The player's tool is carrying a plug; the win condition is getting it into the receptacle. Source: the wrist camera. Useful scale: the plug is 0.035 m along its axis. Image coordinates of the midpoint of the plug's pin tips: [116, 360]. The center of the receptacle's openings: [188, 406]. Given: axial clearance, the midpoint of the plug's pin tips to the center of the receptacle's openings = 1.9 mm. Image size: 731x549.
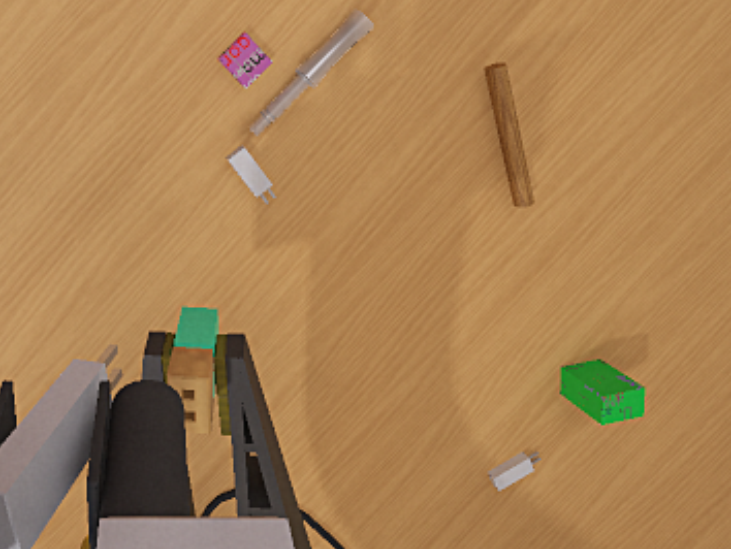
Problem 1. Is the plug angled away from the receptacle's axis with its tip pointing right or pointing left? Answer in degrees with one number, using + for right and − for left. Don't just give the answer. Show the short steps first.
Tip at [116, 360]
30 mm back along its center line: [19, 490]
If it were straight, that would be at [65, 503]
The difference has a component of 49.2 px left
At about 7.13 px/mm, that's 49.2 / 7.13 = 6.9 mm
Its tail end leans asin(6.9 / 30) = 13° that way, so its tip points right
Answer: 13
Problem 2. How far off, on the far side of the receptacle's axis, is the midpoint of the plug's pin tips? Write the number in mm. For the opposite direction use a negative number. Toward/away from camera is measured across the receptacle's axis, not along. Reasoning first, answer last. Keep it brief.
Tip at [116, 360], receptacle at [188, 406]
Gap along the axis ≈ 1.9 mm
Pushed straight in, it lands at [118, 353]
Its miss has a component of 31.4 px towards the camera
Scale that way ≈ 4.27 px/mm
Offset = 31.4 / 4.27 = 7.4 mm
Answer: -7.4
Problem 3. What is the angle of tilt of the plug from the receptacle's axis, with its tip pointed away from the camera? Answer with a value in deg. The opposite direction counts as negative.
-3
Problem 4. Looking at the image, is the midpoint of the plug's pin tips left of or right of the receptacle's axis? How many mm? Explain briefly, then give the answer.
Tip at [116, 360], receptacle at [188, 406]
Gap along the axis ≈ 1.9 mm
Pushed straight in, it lands at [118, 353]
Its miss has a component of 81.0 px left
Scale that way ≈ 5.34 px/mm
Offset = 81.0 / 5.34 = 15.2 mm
Answer: 15.2 mm left
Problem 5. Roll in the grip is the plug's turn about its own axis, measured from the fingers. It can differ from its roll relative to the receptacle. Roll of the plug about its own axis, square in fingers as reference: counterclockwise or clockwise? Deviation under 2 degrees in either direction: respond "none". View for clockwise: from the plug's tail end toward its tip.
counterclockwise
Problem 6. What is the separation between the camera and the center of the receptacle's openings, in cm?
12.5 cm
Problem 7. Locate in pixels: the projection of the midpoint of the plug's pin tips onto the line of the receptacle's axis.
[187, 413]
